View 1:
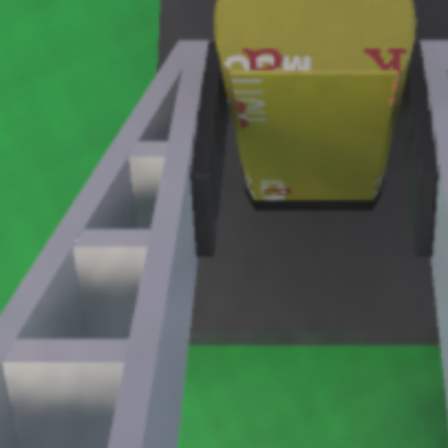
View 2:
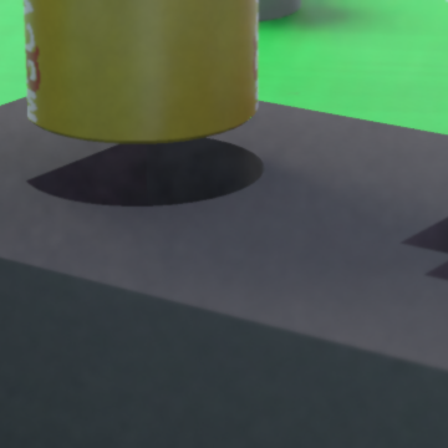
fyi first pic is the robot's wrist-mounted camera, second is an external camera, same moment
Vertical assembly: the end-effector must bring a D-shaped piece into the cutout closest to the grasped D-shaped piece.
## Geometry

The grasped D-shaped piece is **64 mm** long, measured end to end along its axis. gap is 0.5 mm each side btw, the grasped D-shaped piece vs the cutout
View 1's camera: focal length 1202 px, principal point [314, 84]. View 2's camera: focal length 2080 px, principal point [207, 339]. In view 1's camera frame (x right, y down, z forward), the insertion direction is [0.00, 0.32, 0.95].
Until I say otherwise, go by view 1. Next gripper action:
It's lined up and straight, so slide it straight in.
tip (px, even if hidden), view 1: [313, 160]
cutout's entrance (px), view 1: [313, 169]
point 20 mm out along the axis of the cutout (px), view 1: [313, 137]
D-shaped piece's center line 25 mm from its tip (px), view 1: [314, 117]
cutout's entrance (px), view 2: [143, 168]
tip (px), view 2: [141, 110]
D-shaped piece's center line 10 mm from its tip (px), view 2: [139, 14]
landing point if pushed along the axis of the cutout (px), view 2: [142, 167]
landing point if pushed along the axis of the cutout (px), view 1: [313, 169]
